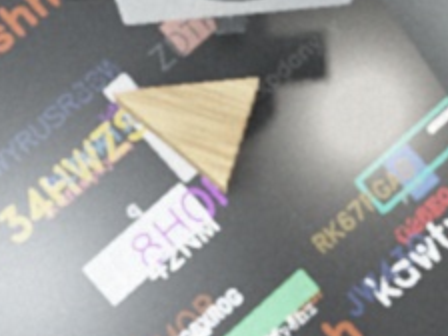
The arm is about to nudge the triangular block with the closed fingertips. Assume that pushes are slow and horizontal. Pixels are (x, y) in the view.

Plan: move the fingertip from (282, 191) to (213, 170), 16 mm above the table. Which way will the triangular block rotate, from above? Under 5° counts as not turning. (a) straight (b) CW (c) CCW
b
